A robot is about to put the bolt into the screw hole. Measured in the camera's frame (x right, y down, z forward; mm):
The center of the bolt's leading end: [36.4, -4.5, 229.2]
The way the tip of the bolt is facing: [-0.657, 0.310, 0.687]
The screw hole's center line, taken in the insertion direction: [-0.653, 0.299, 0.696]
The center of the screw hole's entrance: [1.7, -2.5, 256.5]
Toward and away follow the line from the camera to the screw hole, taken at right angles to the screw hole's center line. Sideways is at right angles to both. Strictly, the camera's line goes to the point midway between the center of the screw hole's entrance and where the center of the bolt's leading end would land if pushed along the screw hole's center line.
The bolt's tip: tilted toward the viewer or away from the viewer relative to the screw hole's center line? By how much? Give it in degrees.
toward, 1 degree
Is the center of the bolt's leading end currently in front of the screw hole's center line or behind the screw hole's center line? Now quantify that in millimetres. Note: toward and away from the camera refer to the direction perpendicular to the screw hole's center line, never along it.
behind, 3 mm
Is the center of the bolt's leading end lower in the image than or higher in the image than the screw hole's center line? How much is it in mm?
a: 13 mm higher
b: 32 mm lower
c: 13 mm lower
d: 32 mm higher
c
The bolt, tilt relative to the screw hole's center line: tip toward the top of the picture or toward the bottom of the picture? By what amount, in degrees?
0 degrees
